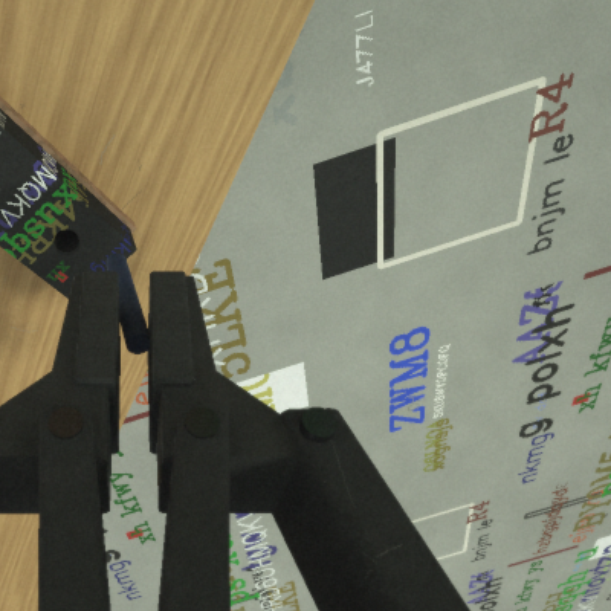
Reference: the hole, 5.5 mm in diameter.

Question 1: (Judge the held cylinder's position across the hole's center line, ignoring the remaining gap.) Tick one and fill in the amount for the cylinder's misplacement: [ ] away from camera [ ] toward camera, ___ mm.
Away from camera, 1.2 mm

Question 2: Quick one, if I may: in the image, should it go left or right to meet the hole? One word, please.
left

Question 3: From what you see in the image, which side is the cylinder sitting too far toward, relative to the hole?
The right

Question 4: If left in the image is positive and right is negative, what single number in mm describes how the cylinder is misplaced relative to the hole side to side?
-9.6 mm
